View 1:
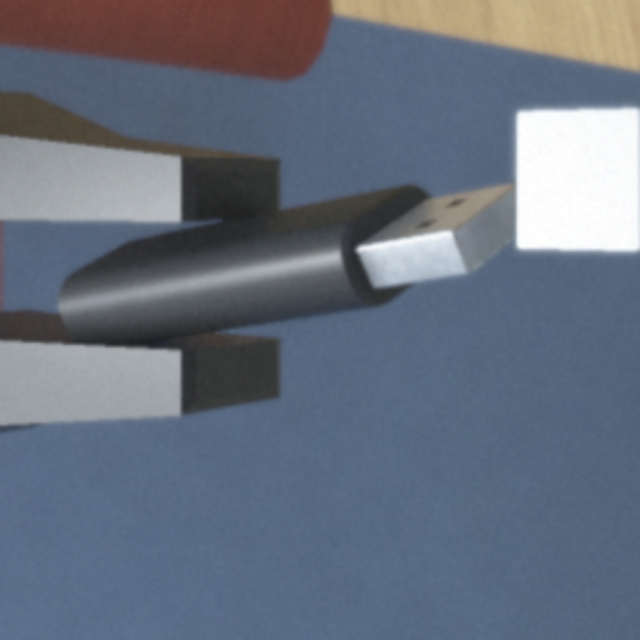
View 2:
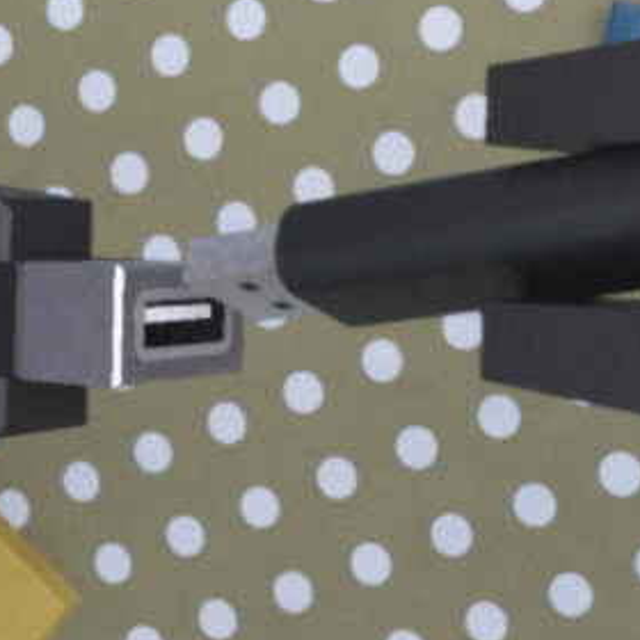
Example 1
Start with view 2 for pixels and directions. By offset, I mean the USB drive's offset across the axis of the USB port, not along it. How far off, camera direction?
3 mm too close to the camera.
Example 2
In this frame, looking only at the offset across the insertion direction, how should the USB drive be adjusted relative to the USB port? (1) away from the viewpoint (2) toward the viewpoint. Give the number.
1
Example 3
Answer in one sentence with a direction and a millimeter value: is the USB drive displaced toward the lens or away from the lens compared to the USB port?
It is displaced 3 mm toward the lens.
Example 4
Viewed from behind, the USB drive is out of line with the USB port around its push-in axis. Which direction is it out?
Clockwise
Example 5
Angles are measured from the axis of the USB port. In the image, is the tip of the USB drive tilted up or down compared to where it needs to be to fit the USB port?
down
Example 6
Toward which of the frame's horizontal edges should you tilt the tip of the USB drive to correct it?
Toward the top edge
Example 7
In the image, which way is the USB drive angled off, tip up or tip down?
Tip down
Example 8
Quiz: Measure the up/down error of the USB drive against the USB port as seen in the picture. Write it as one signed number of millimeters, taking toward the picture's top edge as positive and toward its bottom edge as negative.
+4 mm
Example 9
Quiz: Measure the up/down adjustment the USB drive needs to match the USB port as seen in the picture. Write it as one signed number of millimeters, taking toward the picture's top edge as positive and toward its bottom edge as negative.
-4 mm
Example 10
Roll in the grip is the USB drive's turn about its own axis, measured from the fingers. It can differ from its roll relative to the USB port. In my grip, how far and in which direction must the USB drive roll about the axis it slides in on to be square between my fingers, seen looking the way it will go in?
22° counterclockwise
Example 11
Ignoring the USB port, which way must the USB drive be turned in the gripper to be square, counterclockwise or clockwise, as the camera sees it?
It must be turned counterclockwise in the gripper.
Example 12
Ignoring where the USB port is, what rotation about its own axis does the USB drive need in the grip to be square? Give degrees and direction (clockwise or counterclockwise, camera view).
22° counterclockwise
